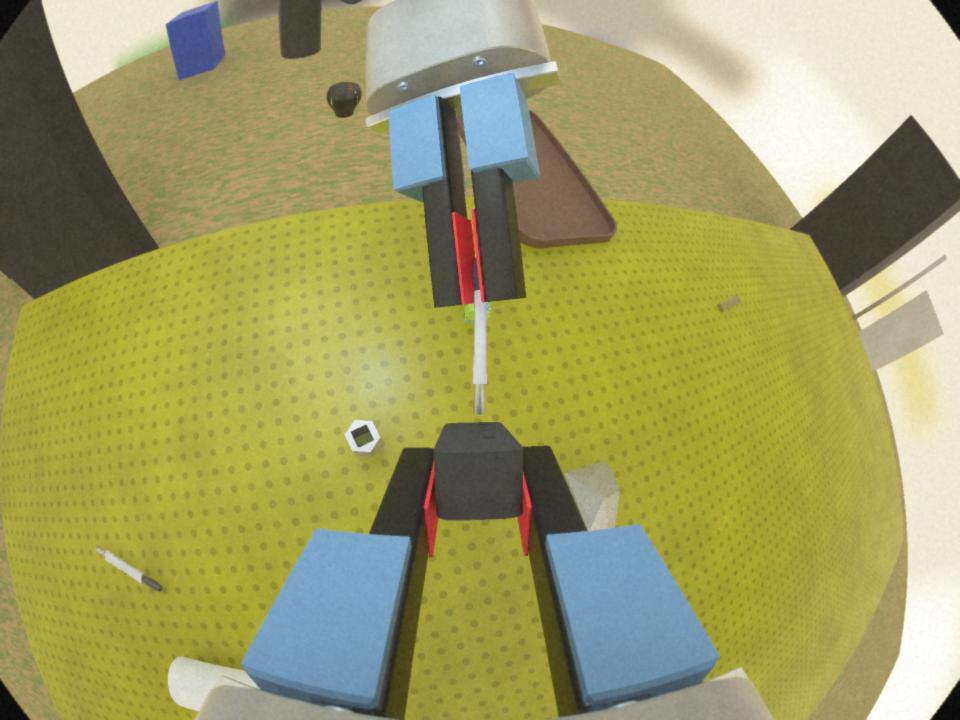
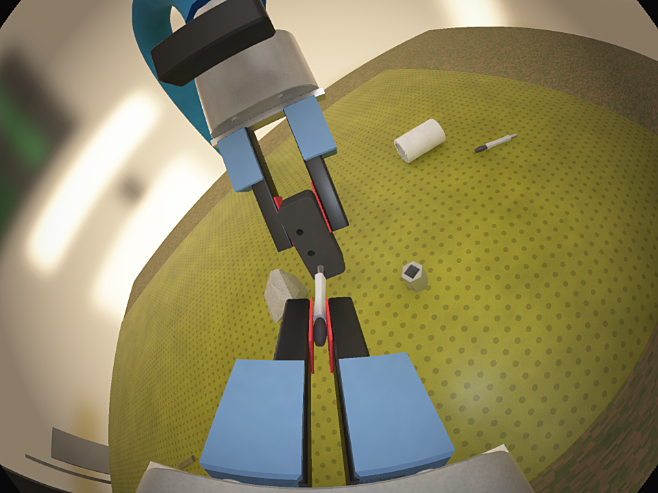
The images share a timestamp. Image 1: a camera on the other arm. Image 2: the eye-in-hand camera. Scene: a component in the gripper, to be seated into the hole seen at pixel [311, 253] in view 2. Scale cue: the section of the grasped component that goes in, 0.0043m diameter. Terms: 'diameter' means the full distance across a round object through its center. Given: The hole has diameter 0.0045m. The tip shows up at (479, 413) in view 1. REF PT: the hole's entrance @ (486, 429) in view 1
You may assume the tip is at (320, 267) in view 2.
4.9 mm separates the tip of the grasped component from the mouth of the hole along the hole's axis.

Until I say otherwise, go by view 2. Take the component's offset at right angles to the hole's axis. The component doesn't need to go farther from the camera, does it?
No, it doesn't.

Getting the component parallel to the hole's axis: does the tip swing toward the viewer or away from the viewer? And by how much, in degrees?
Away, 2°

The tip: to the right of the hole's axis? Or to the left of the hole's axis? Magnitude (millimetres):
Right, 6.2 mm

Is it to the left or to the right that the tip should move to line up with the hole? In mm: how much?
Left, 6.2 mm

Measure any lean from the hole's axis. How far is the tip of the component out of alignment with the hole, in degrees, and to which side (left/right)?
2 degrees, right

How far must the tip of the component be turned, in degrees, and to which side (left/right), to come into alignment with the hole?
2 degrees, left

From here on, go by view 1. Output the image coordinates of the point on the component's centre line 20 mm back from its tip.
(479, 362)

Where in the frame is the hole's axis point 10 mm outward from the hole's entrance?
(486, 402)

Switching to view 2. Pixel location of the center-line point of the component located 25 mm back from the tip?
(320, 291)

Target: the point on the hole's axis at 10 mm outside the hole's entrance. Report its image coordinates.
(310, 261)

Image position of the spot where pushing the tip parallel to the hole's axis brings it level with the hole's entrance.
(320, 263)

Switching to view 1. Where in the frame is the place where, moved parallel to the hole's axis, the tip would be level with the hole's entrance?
(479, 426)
